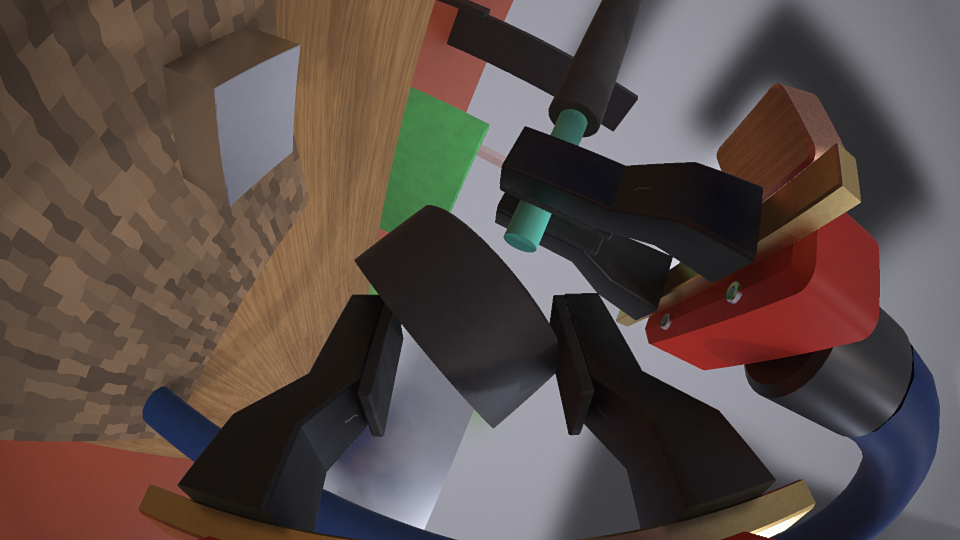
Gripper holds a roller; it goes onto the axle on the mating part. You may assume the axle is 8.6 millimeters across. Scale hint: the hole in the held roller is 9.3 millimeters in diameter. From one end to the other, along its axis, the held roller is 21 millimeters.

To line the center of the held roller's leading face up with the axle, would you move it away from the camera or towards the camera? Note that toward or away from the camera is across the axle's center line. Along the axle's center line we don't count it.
Towards
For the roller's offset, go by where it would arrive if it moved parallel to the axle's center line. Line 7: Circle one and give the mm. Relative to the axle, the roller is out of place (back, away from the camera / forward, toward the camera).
Back, away from the camera, 3.8 mm
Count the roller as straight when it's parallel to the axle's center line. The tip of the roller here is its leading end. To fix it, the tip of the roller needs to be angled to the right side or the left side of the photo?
It needs to be angled to the left side.
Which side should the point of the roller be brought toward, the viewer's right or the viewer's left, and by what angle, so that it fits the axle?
The viewer's left, 25°
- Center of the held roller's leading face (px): (490, 289)
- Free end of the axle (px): (519, 243)
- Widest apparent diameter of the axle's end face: 35 px
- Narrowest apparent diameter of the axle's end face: 14 px
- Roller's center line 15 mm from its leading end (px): (441, 329)
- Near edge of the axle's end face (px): (522, 236)
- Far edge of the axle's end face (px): (517, 249)
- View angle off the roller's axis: 78°
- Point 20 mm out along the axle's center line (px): (486, 318)
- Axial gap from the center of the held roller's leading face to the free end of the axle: 12.6 mm
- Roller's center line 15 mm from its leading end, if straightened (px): (464, 346)
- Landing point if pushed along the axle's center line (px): (510, 245)
